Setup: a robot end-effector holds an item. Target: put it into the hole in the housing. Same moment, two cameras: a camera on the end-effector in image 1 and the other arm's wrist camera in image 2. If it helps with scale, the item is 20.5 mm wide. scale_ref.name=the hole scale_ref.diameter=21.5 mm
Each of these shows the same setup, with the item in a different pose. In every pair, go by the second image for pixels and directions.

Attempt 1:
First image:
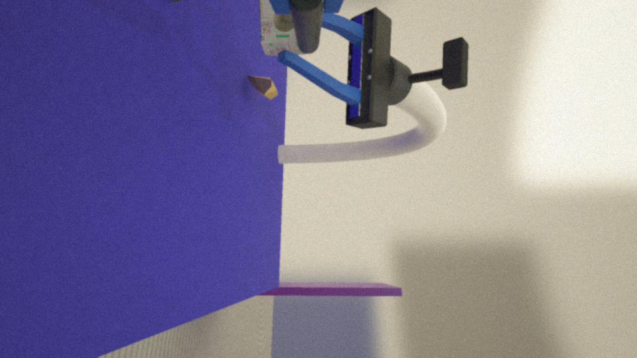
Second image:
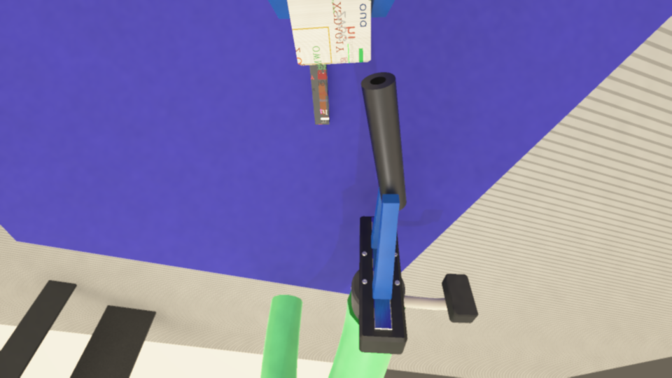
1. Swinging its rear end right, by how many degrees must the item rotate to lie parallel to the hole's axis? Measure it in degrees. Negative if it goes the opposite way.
-8.0

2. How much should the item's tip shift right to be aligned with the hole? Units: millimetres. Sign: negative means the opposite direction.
-23.5

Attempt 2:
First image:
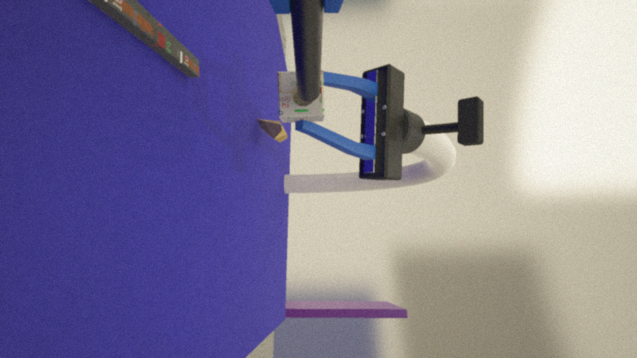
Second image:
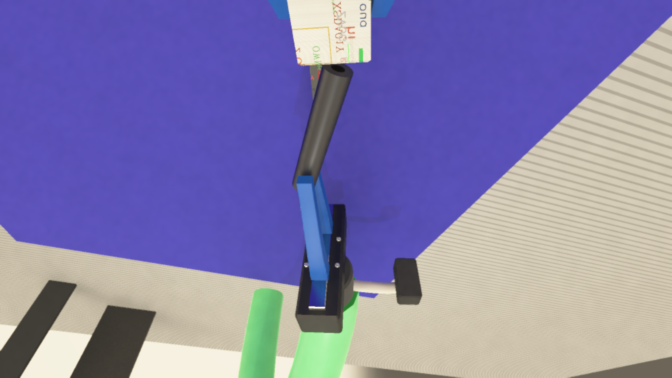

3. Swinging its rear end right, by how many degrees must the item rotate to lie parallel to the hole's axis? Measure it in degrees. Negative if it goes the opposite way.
20.4

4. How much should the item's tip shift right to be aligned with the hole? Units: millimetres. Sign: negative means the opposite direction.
0.8

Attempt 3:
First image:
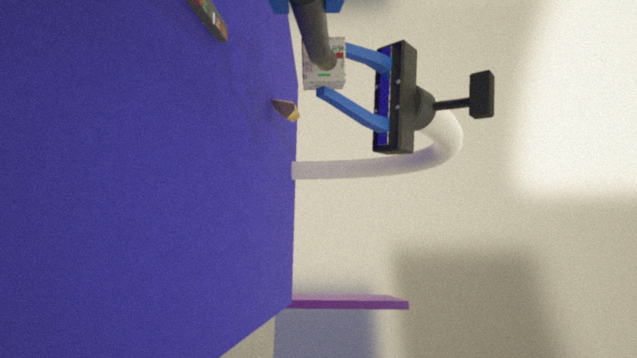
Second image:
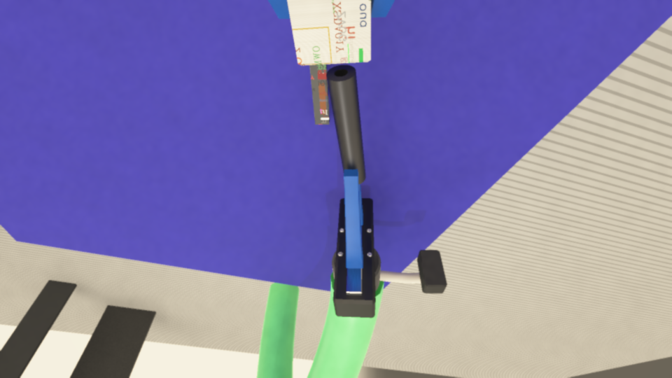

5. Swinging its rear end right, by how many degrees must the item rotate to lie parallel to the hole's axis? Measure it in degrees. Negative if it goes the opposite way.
-3.4

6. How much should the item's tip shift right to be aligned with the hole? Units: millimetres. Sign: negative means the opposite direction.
-0.9

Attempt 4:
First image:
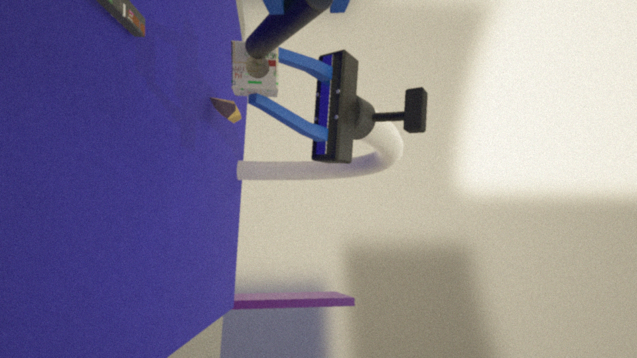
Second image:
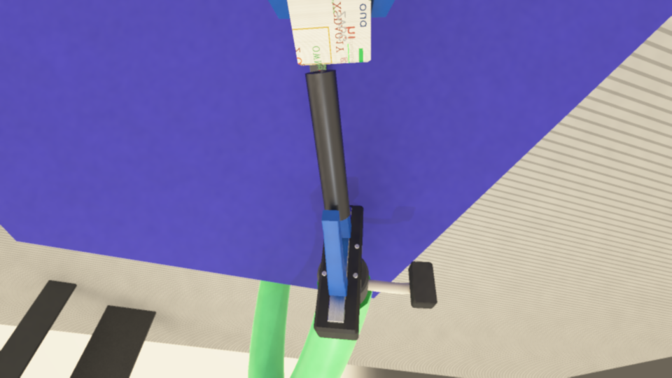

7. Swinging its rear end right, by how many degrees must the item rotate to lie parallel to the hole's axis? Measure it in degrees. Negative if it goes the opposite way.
-0.7

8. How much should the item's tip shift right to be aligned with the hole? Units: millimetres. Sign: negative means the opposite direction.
12.6

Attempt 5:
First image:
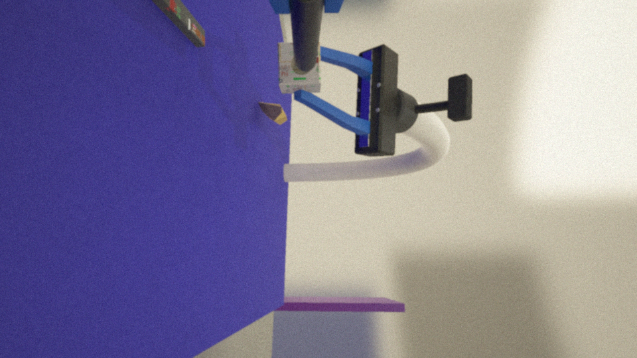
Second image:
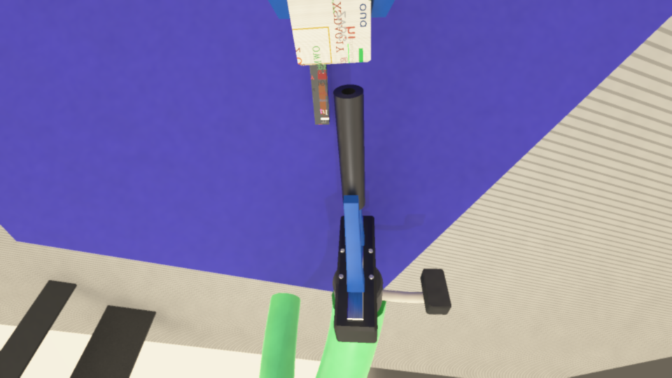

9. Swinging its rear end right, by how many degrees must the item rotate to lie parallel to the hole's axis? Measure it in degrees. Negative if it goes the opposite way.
0.3

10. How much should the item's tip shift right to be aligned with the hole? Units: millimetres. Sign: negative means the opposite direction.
-5.0

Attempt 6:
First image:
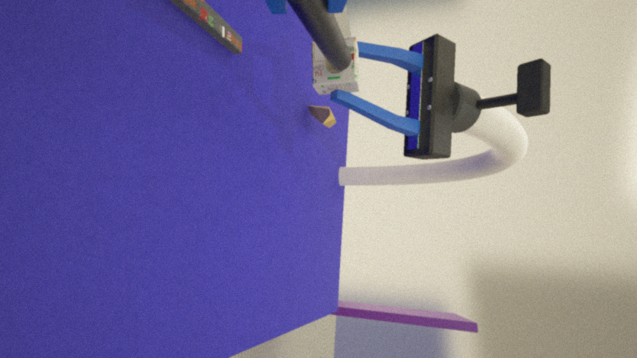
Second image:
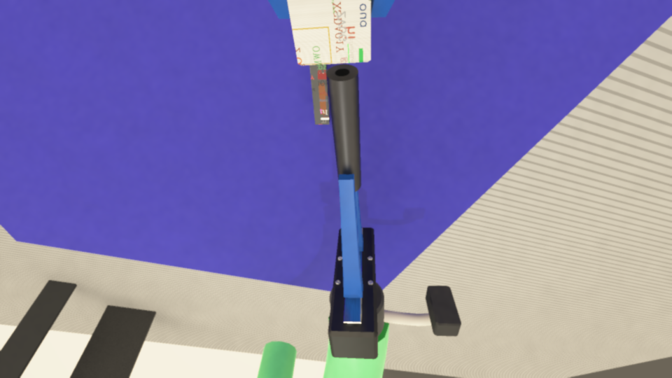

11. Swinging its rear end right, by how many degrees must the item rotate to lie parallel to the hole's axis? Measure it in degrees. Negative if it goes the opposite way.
-0.1

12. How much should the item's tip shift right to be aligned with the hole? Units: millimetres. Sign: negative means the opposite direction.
-1.7
